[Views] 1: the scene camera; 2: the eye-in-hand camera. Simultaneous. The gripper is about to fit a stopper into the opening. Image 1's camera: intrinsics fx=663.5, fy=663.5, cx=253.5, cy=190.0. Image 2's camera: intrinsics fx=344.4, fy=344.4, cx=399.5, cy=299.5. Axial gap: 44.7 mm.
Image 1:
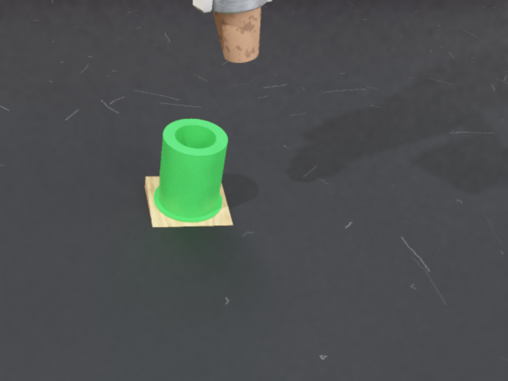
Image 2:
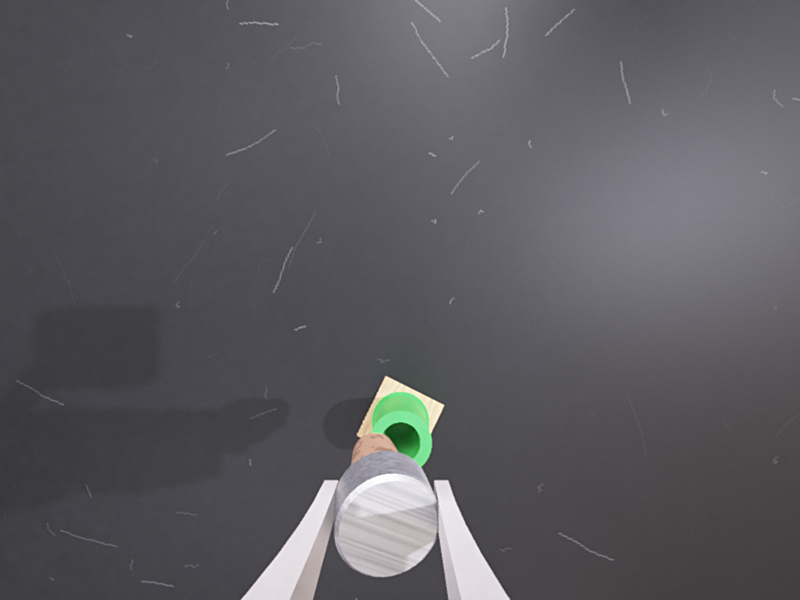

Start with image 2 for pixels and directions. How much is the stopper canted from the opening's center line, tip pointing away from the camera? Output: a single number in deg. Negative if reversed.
-7
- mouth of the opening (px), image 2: (400, 442)
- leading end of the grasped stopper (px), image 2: (373, 452)
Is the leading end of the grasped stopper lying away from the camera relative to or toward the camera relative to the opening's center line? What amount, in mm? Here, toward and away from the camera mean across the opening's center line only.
toward, 10.6 mm
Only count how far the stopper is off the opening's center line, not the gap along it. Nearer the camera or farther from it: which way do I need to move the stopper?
Farther from it.
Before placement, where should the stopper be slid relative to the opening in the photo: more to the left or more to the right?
It should be slid more to the right.
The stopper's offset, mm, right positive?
-10.2 mm
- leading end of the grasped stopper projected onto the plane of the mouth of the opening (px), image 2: (381, 417)
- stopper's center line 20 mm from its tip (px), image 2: (381, 488)
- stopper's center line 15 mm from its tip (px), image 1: (238, 19)
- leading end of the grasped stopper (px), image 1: (241, 54)
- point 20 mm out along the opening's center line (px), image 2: (400, 459)
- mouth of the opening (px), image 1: (195, 136)
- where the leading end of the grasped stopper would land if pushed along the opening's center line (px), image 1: (227, 144)
